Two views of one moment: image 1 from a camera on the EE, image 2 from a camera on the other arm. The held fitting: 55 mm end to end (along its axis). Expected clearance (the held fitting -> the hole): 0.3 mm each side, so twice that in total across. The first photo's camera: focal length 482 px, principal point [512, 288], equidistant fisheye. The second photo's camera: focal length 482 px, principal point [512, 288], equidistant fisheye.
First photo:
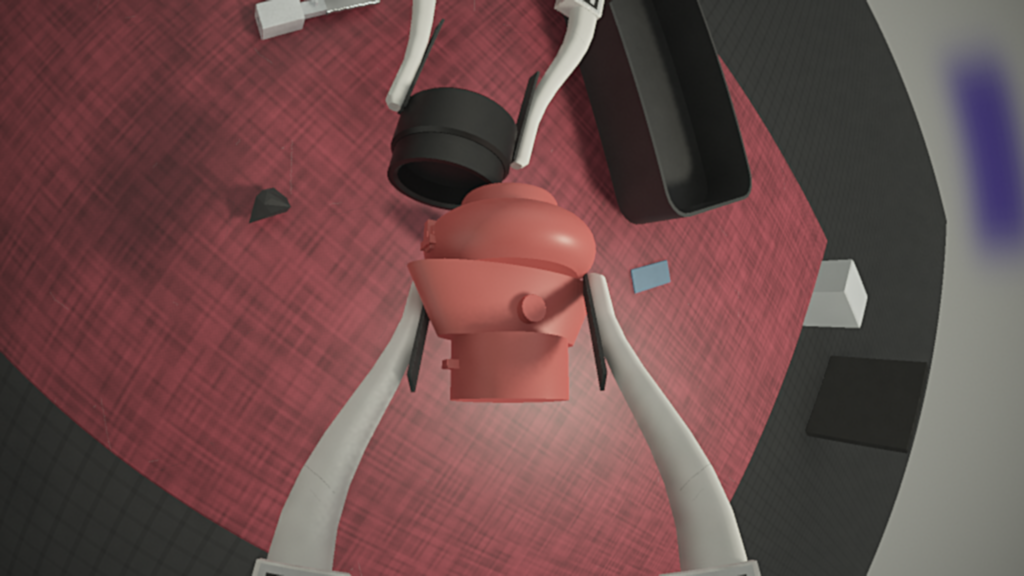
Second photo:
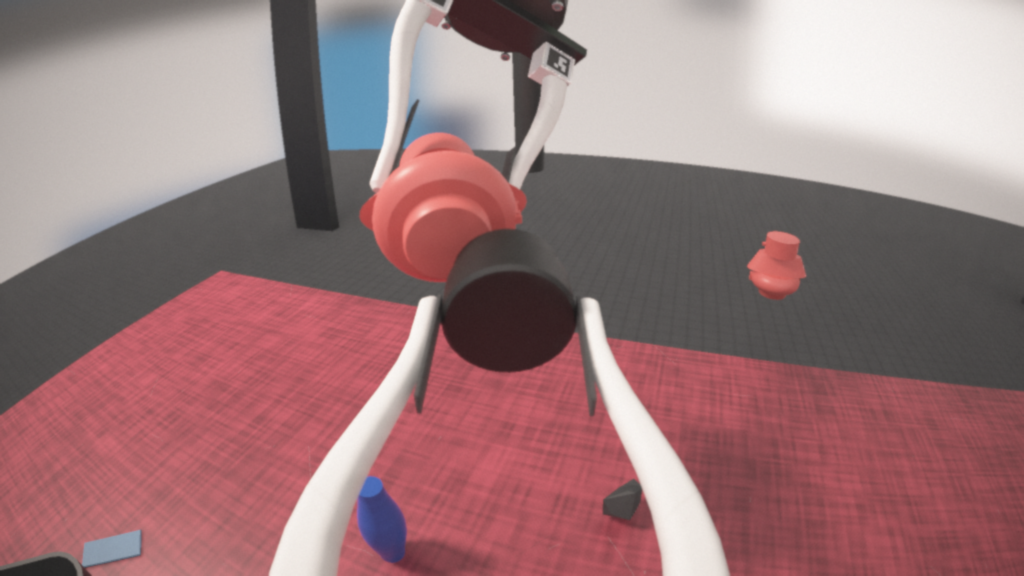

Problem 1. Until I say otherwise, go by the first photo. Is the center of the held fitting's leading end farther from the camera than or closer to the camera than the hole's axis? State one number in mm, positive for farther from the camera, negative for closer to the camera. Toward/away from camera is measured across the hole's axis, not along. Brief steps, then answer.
The first photo: tip at [509, 203], hole at [442, 187]
The second photo: tip at [448, 245], hole at [506, 277]
Let g be the gap along the axis, d the offset away from the first photo's camera, and s the offset to the right in the first photo
s ≈ 20.1 mm
In the first photo it looks 0.0 mm out along the axis: 0.91 g + 0.42 d - 0.03 s = 0.0
In the second photo it looks 11.0 mm out along the axis: 0.54 g - 0.77 d + 0.34 s = 11.0
Solving: g = 2.4 mm, d = -3.7 mm
Answer: -3.7

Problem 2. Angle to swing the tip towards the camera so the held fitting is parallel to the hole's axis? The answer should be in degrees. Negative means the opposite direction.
2
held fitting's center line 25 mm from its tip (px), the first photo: [509, 287]
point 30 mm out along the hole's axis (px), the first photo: [419, 283]
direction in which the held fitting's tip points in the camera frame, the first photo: [0.00, -0.96, 0.27]
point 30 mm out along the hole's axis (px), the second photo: [503, 233]
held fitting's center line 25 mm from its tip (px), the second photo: [443, 205]
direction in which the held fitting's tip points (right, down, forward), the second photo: [0.19, 0.62, -0.76]
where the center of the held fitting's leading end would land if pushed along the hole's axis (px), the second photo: [448, 248]
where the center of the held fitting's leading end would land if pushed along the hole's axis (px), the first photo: [510, 196]
